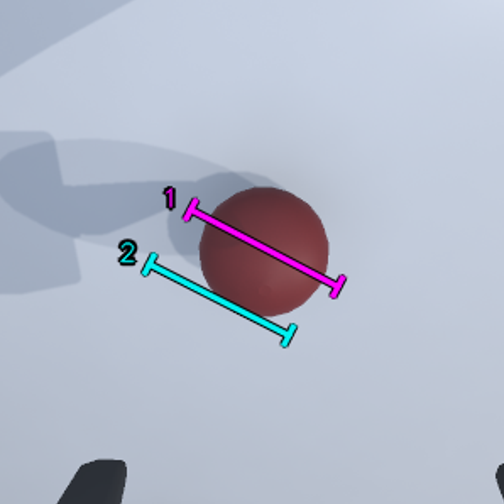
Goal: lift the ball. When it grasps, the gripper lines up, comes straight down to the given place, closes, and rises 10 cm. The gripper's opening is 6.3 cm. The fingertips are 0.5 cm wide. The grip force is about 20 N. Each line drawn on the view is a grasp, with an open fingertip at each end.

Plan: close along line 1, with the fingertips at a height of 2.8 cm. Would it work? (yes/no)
yes
